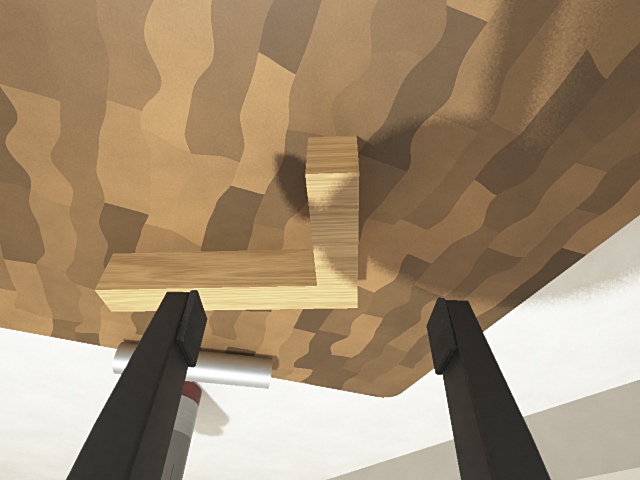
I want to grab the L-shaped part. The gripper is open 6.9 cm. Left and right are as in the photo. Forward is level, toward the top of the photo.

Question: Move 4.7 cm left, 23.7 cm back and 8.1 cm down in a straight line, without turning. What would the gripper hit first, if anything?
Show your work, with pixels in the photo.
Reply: Path of the gripper's tip: (317, 308) to (267, 381)
Height above the table: 9.3 cm to 1.1 cm
After 21.7 cm, a finger hits the solid steel rod at (225, 379).
Answer: The solid steel rod
